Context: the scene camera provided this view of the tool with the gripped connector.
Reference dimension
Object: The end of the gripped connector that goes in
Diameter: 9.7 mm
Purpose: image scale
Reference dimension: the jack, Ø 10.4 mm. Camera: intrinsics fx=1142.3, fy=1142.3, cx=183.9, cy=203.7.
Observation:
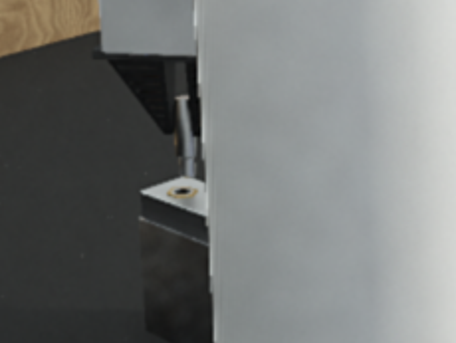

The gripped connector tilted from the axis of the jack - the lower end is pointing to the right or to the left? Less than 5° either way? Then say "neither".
neither
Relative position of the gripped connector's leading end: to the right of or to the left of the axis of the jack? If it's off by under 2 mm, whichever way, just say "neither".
right
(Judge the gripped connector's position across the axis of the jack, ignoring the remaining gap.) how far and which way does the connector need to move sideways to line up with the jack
3.7 mm left
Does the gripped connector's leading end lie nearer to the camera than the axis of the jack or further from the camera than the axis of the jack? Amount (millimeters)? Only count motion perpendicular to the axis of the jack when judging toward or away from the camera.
Hard to tell from this view: probably between 3.0 mm further and 18.0 mm further. A closer look or another angle would help.
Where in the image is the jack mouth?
(182, 191)
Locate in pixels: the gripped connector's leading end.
(187, 176)
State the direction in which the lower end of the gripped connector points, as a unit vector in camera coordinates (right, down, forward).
[0.06, 0.95, 0.31]
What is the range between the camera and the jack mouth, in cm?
69.5 cm
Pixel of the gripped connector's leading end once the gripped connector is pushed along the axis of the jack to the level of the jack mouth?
(188, 185)
